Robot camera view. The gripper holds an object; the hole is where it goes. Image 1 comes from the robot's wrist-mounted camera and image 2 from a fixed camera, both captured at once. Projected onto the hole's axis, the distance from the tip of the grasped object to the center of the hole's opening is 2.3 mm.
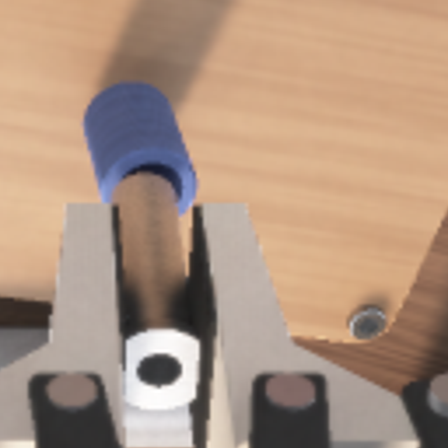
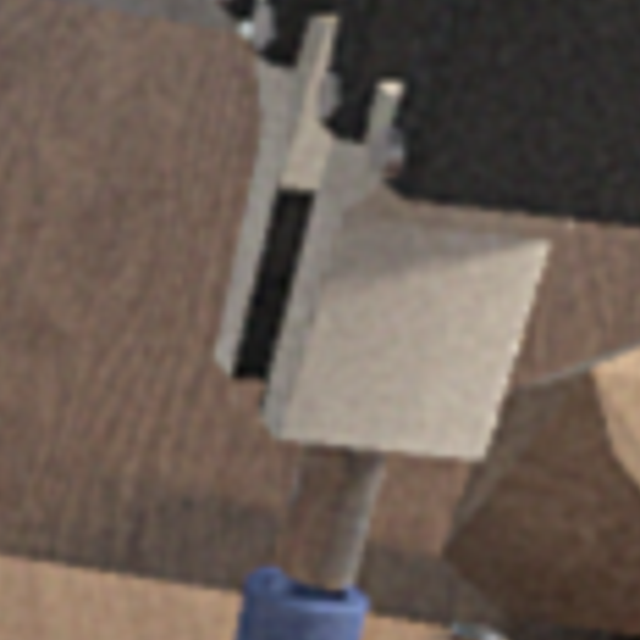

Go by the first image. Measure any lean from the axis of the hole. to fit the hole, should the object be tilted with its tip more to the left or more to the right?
left
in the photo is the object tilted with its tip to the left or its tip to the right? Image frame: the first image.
right
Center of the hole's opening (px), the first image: [149, 191]
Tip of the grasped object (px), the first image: [143, 201]
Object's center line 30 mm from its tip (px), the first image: [158, 355]
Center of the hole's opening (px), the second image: [306, 587]
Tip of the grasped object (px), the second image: [314, 570]
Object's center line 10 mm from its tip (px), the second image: [337, 480]
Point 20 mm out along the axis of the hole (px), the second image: [343, 398]
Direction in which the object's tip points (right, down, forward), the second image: [-0.19, 0.93, 0.31]
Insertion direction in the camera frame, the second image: [-0.16, 0.97, 0.21]
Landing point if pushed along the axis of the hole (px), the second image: [310, 591]
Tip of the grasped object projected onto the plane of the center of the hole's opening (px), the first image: [140, 191]
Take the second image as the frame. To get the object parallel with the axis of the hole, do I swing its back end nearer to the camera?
No
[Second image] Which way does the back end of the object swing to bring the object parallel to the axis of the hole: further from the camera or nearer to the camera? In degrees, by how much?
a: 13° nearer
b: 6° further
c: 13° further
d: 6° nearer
b
